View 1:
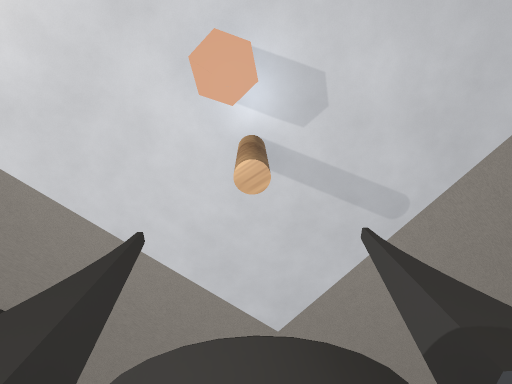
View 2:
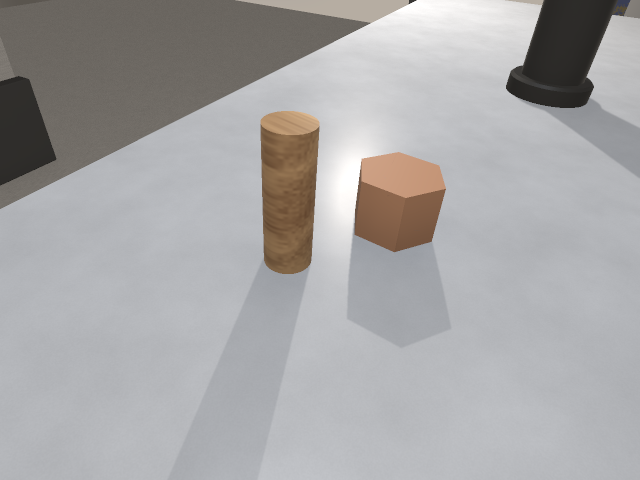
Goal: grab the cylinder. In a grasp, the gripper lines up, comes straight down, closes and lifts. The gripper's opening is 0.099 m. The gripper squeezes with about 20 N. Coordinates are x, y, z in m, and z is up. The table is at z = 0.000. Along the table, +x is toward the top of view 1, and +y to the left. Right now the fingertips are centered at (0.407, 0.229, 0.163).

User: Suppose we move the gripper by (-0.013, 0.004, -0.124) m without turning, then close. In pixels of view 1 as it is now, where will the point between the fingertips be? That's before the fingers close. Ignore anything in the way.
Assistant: (248, 171)

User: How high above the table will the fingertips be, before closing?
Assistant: 0.039 m

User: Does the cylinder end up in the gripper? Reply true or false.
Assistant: true

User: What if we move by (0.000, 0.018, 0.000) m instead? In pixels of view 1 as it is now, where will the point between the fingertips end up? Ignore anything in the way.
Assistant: (212, 234)

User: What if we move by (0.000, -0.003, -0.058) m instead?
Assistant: (256, 185)
